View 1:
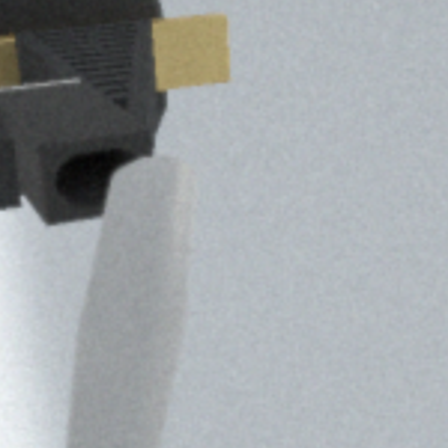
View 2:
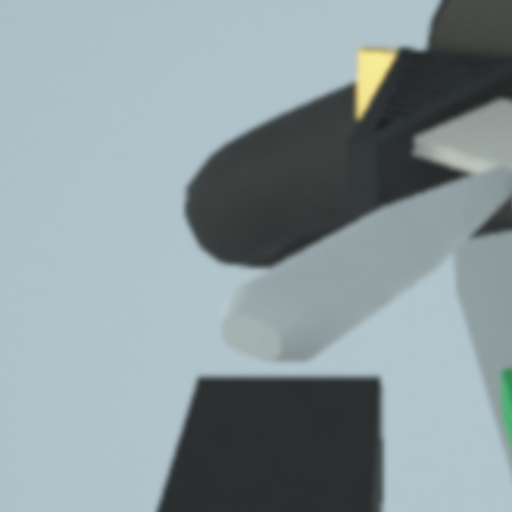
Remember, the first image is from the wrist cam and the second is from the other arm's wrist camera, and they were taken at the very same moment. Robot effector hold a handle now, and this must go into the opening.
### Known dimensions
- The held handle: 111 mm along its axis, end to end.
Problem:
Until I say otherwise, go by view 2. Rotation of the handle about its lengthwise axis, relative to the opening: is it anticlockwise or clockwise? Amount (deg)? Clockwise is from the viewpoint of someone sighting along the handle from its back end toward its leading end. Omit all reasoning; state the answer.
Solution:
11 degrees anticlockwise
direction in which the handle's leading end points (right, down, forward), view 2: [-0.38, 0.37, -0.85]
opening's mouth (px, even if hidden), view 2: [294, 427]
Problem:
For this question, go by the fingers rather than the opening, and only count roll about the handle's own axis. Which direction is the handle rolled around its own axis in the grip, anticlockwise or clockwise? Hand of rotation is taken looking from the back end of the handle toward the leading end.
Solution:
anticlockwise
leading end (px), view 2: [250, 337]
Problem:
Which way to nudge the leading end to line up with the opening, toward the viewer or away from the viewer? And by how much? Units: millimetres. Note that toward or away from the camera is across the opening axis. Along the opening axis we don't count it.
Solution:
2 mm away
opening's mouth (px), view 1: [99, 178]
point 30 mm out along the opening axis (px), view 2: [322, 262]
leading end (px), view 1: [156, 170]
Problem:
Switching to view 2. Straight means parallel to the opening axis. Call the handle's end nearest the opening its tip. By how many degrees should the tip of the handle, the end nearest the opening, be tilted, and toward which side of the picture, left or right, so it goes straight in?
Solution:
24° to the right
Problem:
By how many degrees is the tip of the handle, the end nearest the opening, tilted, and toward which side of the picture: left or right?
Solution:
24° to the left
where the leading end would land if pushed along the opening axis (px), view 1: [133, 151]
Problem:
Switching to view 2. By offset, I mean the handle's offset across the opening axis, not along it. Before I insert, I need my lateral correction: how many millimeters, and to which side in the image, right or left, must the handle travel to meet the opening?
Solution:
5 mm, right
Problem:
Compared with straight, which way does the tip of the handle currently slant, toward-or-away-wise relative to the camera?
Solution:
Toward the camera
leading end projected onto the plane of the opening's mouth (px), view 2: [235, 398]
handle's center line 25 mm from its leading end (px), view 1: [139, 278]
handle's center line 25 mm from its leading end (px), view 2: [369, 263]
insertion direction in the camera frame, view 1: [-0.38, -0.37, 0.85]
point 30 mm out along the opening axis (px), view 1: [175, 250]
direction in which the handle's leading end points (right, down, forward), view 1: [0.00, -0.56, 0.83]
